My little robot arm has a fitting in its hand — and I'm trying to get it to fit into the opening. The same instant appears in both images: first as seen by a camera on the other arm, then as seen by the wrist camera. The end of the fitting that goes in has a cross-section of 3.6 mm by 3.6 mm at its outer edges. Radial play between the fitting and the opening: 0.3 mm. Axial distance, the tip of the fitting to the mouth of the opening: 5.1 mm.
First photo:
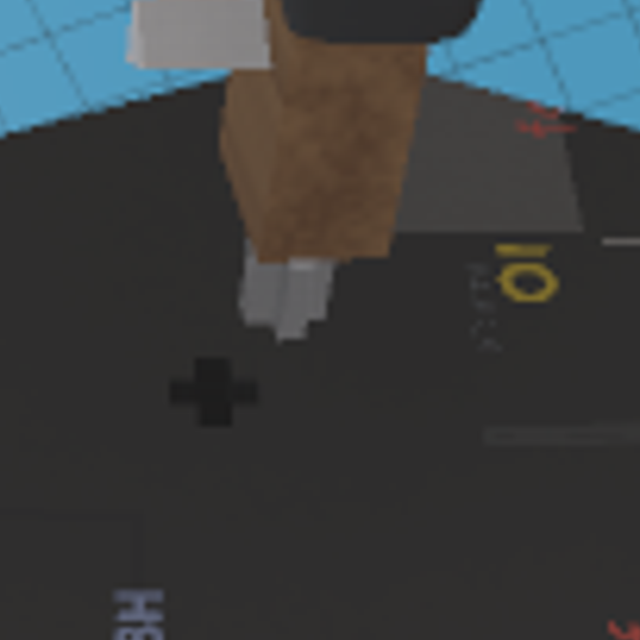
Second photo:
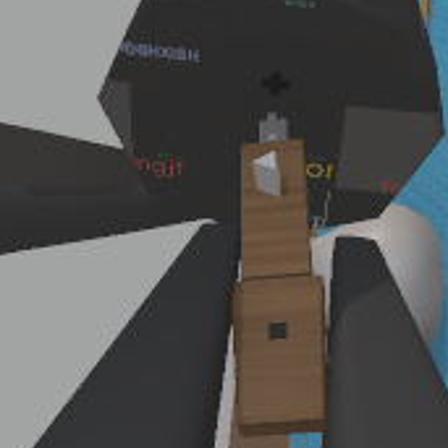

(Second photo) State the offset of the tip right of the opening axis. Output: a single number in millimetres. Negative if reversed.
0.4
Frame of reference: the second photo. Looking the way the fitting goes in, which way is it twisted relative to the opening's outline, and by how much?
Counterclockwise, 10°
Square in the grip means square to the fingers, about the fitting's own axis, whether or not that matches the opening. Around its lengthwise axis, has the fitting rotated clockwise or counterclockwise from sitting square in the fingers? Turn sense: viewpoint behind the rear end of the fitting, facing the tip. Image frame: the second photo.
Counterclockwise
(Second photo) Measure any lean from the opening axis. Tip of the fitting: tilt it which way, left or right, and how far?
6° to the right
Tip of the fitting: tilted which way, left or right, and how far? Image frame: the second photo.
6° to the left
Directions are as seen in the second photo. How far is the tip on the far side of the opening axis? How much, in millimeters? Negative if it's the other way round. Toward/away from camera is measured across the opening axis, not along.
2.9
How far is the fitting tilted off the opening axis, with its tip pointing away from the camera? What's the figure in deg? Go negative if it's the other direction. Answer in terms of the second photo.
-5
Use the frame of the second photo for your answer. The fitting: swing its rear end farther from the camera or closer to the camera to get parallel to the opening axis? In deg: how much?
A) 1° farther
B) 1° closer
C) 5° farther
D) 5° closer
D
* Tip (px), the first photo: (281, 313)
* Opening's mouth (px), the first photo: (214, 392)
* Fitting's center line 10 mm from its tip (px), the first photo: (312, 133)
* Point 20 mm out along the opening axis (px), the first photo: (223, 63)
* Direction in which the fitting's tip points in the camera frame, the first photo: [-0.18, 0.85, 0.49]
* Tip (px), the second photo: (273, 122)
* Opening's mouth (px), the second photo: (275, 84)
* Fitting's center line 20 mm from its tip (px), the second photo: (276, 234)
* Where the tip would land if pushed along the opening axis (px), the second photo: (276, 100)
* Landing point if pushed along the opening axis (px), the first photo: (277, 387)
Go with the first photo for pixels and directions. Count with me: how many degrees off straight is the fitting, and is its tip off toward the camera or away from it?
6 degrees, toward the camera.
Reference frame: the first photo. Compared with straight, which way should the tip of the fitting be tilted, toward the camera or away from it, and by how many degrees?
Away from the camera, 6°
